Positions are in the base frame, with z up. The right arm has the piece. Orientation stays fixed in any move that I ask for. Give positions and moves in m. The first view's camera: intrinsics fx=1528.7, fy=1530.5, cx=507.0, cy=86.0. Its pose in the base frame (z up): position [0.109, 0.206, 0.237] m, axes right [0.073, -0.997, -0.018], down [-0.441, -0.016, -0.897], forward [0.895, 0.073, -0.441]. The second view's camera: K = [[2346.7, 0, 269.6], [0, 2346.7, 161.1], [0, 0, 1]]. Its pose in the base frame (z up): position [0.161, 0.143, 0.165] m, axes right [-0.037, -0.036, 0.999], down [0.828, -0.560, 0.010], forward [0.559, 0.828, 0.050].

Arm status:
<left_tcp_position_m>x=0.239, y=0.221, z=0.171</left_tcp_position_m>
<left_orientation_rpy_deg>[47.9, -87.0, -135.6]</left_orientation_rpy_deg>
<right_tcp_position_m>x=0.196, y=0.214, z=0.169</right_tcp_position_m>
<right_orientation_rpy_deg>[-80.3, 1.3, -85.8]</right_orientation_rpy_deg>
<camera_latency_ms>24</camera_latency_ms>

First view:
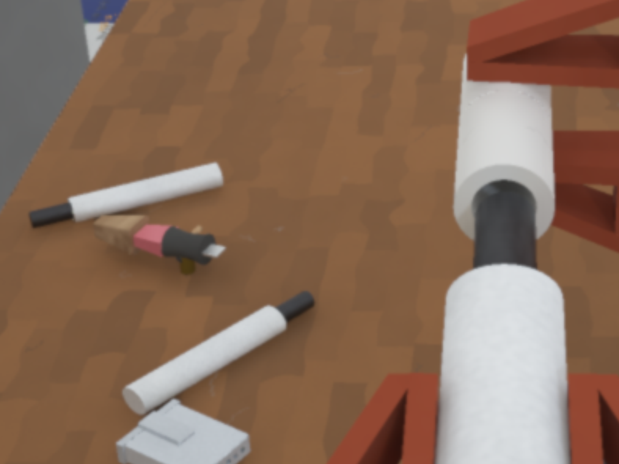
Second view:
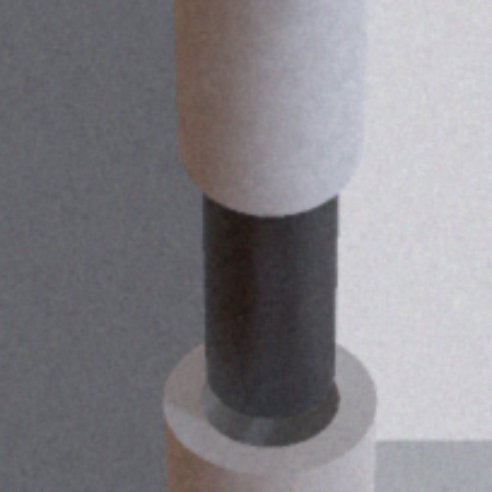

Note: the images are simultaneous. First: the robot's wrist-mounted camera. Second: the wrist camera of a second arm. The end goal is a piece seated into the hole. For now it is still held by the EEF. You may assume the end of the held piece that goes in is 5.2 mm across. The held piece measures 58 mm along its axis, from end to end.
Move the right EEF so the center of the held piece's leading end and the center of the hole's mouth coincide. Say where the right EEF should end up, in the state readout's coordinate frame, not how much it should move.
x=0.197, y=0.214, z=0.169
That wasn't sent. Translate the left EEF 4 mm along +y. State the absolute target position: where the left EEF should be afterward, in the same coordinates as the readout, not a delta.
x=0.239, y=0.225, z=0.171
